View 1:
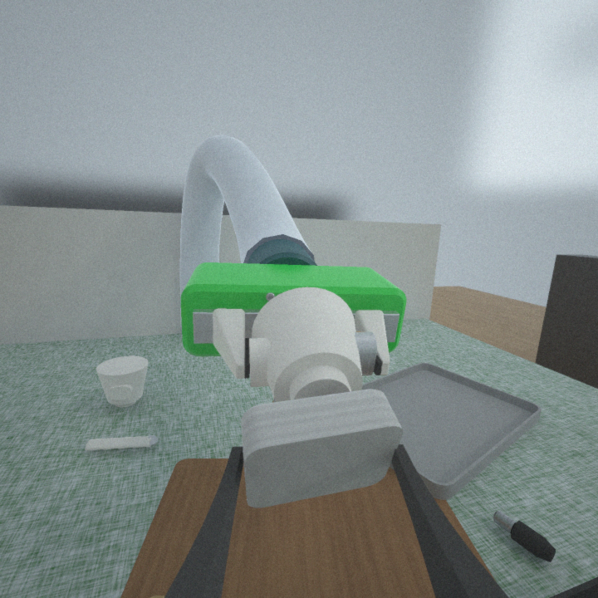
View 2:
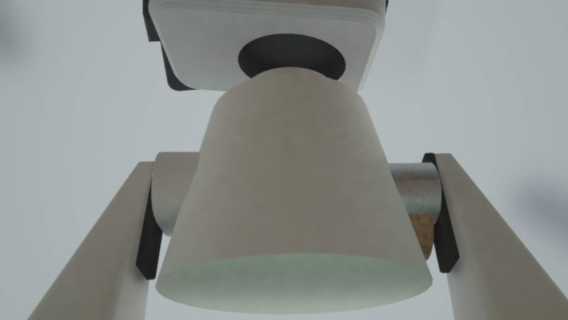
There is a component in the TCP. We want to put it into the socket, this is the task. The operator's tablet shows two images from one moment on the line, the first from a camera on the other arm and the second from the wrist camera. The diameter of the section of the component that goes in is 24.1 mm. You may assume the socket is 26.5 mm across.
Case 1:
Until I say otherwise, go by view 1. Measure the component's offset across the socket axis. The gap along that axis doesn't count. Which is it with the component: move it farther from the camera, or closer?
Move it farther from the camera, 2 mm.
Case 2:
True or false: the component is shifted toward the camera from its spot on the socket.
True
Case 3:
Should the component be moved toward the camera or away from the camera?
away from the camera
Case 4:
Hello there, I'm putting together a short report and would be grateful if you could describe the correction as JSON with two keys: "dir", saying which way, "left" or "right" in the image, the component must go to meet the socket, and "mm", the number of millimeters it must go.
{"dir": "left", "mm": 1}
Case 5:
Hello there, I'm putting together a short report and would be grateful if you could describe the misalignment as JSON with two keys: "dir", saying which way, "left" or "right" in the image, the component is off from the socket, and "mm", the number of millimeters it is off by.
{"dir": "right", "mm": 1}
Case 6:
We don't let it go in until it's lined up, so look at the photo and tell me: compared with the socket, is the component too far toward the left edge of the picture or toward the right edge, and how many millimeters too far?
Toward the right edge, 1 mm
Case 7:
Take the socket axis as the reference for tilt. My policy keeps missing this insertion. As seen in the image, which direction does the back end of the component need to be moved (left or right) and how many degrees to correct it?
Left, 2 degrees
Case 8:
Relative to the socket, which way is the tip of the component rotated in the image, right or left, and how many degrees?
Left, 2 degrees
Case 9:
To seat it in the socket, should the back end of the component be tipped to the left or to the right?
left
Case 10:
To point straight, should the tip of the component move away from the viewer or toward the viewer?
away
